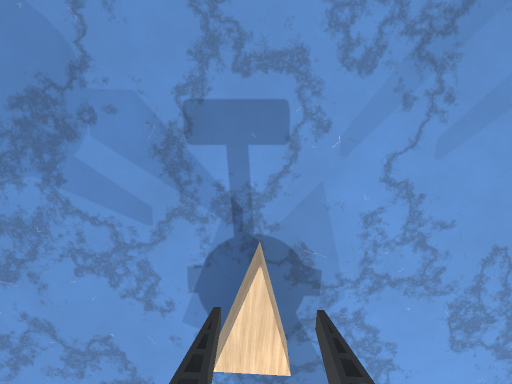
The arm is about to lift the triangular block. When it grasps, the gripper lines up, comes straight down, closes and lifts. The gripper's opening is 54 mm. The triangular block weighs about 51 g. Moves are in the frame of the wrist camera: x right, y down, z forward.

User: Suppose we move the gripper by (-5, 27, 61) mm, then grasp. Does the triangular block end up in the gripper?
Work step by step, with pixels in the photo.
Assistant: Open fingertips: (223, 318) and (293, 320)
Their height above the table: 11 mm
Way in: clear.
The fingers overlap it by 24 mm from their tips.
Width at the pads: 42 mm
Once gripped, the pads press on it about 20° from head-on.
Weight: about 51 g
Center of mass: (254, 322), 1 mm horizontally from the middle of where it's gripped
The pads can hold that.
Answer: Yes.
